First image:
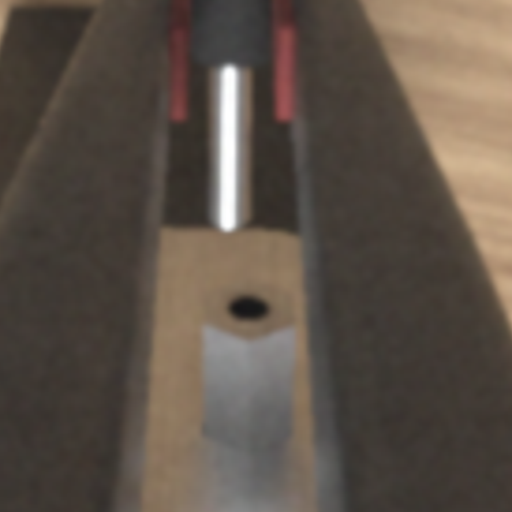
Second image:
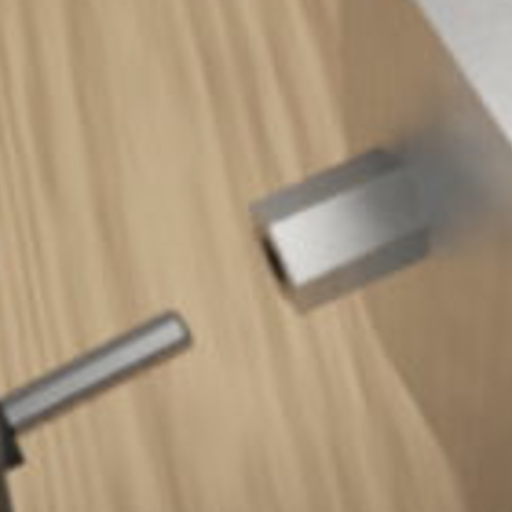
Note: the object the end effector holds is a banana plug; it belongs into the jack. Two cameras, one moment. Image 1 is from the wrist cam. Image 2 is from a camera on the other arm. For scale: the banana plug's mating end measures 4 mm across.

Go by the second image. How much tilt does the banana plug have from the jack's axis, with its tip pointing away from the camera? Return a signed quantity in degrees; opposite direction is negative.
-6
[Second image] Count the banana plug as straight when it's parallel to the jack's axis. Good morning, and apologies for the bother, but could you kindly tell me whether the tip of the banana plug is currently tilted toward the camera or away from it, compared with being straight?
Toward
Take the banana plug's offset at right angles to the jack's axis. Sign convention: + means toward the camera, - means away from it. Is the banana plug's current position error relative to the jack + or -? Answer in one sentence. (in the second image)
The error is +.
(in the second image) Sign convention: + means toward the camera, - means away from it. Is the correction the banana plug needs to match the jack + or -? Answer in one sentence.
The correction is -.
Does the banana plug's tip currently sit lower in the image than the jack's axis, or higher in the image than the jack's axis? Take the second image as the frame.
Lower
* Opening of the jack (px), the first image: [248, 309]
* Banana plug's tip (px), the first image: [228, 223]
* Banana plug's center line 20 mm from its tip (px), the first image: [231, 35]
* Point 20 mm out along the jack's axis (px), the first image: [250, 134]
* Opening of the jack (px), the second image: [274, 260]
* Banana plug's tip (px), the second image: [186, 325]
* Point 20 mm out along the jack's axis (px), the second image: [69, 354]
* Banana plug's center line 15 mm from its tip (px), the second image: [34, 405]
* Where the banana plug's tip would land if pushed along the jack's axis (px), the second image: [285, 280]
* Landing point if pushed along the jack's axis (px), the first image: [228, 307]
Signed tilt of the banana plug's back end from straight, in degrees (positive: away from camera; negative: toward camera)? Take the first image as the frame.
+6°
